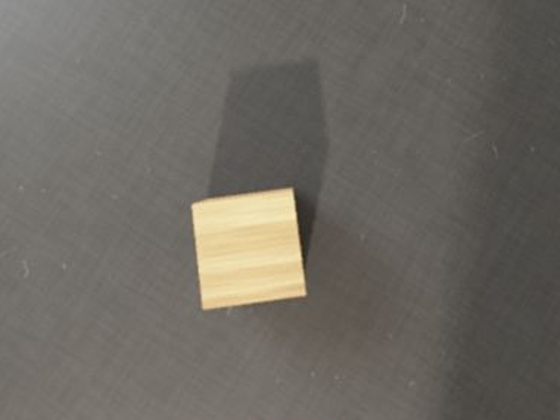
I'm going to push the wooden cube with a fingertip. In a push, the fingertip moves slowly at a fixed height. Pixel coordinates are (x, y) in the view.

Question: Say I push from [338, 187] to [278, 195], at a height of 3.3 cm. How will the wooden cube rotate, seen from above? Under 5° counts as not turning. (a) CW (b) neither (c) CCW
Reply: c

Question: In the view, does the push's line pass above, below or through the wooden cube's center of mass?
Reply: Above it

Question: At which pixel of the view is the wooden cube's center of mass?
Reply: [251, 243]

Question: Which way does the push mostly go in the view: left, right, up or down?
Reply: left
